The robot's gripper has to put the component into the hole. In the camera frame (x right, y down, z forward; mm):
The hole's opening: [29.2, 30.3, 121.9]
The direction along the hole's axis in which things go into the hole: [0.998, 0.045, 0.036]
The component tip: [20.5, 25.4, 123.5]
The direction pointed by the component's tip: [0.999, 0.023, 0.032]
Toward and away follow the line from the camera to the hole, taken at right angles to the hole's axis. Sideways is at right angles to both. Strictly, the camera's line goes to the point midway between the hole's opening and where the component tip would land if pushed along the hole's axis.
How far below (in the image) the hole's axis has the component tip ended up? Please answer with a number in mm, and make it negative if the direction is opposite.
-5
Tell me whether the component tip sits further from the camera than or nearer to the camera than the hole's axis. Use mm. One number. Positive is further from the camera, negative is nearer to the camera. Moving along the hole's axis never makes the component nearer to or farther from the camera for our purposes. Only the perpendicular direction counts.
1
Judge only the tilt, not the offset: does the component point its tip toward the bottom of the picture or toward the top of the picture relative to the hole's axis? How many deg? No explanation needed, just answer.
Up, 1°
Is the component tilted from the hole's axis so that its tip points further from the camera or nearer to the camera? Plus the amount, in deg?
0°
